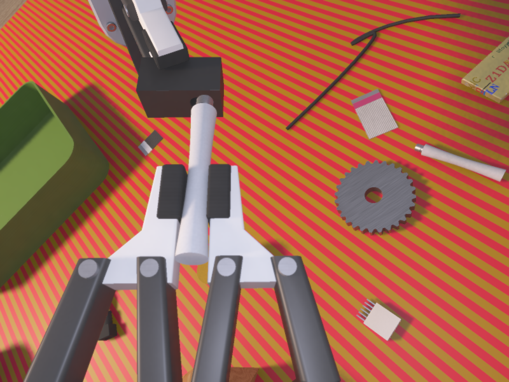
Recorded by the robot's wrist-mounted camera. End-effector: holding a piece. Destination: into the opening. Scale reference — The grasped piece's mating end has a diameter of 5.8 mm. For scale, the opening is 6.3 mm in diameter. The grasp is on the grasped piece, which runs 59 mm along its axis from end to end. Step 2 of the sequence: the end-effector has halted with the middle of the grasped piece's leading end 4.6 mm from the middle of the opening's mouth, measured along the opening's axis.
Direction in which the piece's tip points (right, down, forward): [-0.02, -0.84, 0.54]
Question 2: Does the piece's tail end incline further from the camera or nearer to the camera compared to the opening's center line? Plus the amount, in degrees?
Nearer, 7°
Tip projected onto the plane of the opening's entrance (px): (205, 90)
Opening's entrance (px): (198, 103)
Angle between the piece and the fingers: 7°
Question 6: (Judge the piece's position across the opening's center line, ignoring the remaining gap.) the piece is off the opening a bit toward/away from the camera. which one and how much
toward, 7 mm
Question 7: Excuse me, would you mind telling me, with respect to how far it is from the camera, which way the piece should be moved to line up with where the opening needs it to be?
Farther from the camera
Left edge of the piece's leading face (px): (196, 99)
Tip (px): (205, 100)
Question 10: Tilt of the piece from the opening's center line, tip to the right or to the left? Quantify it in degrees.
Right, 1°
